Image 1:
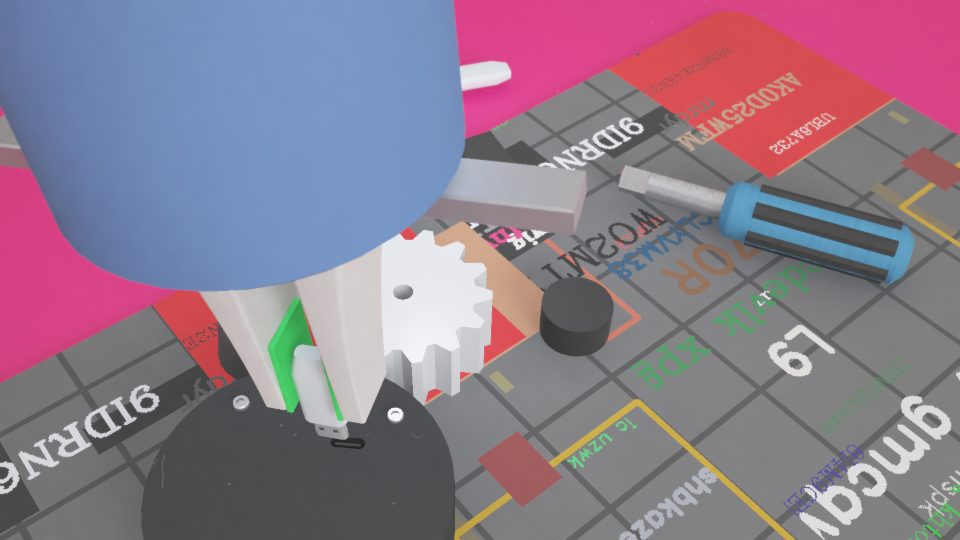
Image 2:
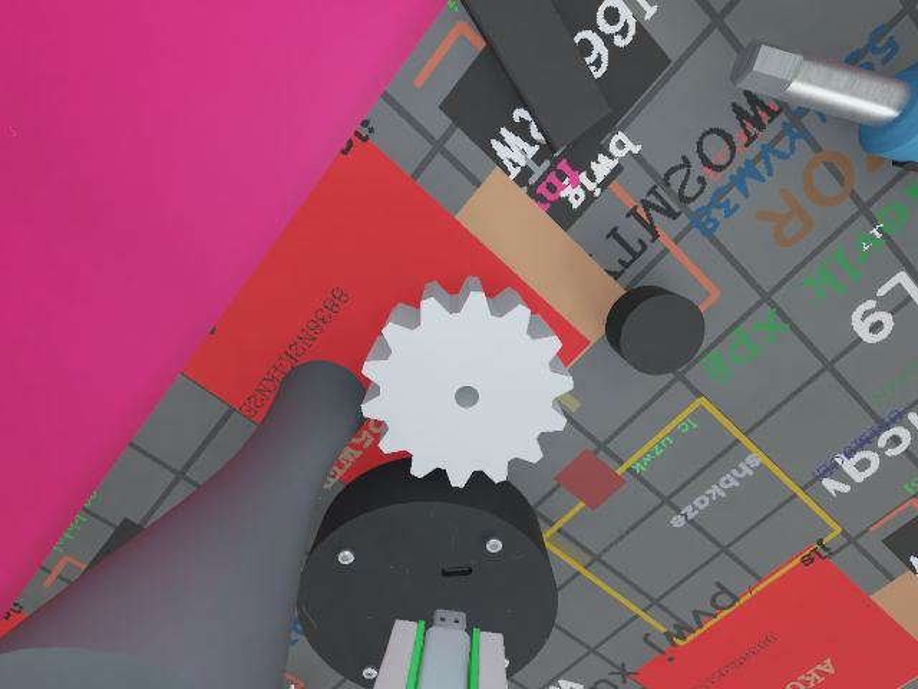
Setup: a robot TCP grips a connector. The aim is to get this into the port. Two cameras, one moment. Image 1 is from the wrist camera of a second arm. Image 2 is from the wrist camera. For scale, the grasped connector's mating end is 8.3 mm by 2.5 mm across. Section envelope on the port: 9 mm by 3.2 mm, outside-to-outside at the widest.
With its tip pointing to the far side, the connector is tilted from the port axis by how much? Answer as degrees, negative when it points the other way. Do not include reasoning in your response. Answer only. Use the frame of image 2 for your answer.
+3

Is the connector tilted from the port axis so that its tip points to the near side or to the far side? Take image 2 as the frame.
Far side

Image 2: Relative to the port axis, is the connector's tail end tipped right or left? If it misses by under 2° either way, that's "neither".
Left

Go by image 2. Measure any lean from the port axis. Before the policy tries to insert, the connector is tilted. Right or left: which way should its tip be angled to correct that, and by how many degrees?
Left, 5 degrees

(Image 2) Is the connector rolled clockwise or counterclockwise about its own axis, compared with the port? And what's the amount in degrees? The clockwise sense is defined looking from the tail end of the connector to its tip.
10° clockwise

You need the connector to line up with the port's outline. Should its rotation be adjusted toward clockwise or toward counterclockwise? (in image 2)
It should be adjusted toward counterclockwise.

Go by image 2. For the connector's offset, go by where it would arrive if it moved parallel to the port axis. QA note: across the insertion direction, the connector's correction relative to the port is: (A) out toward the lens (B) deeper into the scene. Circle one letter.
A

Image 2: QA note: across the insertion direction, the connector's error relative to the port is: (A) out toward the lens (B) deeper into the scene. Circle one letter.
B
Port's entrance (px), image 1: (347, 442)
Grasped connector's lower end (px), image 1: (332, 434)
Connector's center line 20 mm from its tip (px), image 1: (318, 381)
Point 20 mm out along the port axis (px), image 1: (340, 397)
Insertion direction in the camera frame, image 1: [-0.02, 0.67, 0.74]
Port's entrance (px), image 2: (456, 571)
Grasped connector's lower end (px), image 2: (450, 613)
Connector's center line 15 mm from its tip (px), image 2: (444, 666)
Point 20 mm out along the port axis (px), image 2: (457, 636)
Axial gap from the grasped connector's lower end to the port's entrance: 9.9 mm
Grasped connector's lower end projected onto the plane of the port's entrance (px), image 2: (450, 583)
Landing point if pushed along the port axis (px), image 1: (336, 455)

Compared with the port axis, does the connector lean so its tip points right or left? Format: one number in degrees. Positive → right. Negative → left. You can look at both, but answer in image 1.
+4

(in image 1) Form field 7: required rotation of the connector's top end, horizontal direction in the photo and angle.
Right, 4°

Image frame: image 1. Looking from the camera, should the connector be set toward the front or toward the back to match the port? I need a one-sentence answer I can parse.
It should be set toward the back.

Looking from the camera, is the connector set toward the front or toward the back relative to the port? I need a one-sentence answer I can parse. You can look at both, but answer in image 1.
It is set toward the front.
